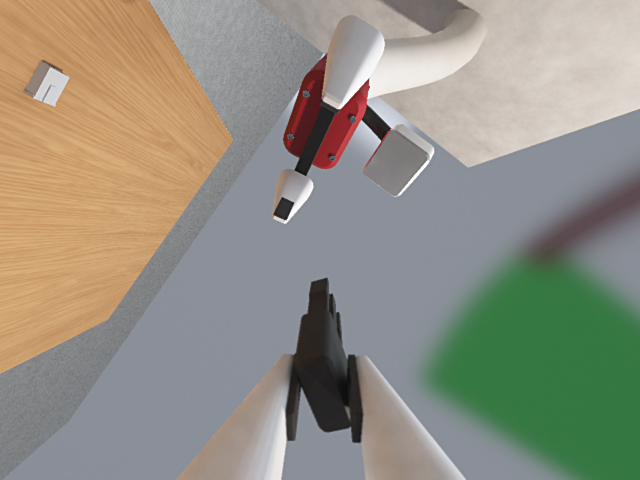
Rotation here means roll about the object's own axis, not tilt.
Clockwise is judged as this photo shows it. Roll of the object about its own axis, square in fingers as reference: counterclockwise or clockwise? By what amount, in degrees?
counterclockwise, 17.7 deg

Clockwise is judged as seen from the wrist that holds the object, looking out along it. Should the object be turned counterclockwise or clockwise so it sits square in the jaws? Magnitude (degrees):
clockwise, 17.7 deg

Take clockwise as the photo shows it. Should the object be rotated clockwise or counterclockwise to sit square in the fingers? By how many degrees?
clockwise, 17.7 deg

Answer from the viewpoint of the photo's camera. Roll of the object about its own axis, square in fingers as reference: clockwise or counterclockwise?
counterclockwise
